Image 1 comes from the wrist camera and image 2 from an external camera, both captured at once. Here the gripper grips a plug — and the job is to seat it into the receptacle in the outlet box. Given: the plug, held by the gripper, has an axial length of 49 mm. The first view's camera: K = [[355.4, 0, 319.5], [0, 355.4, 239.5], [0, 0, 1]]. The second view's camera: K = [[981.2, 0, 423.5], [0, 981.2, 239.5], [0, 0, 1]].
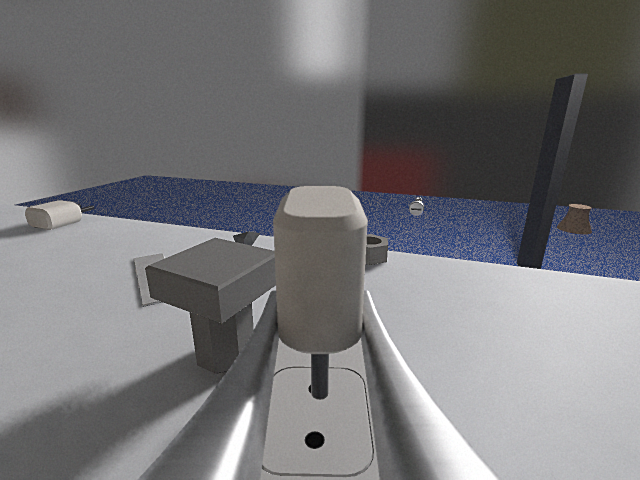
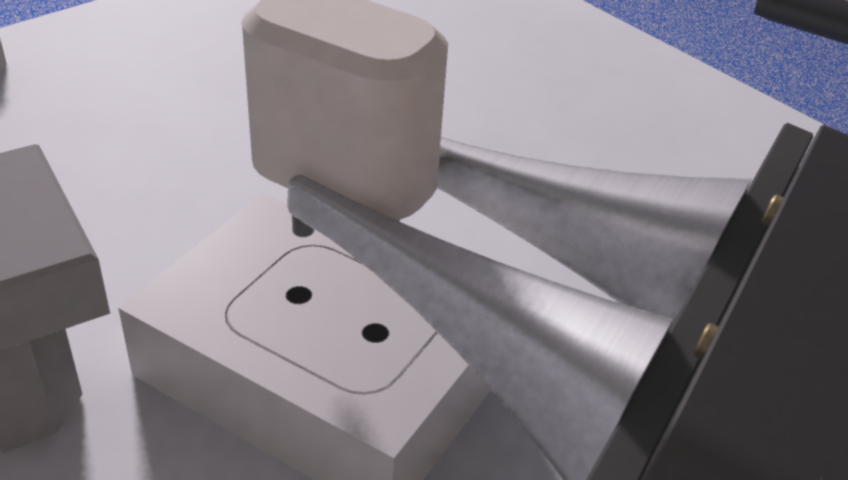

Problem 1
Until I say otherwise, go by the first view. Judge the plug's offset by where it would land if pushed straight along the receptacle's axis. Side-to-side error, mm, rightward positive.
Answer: 1.2 mm
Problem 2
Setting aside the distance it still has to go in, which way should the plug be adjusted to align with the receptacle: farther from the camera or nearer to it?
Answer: Farther
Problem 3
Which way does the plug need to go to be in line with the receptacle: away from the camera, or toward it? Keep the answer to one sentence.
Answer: It needs to go away from the camera.
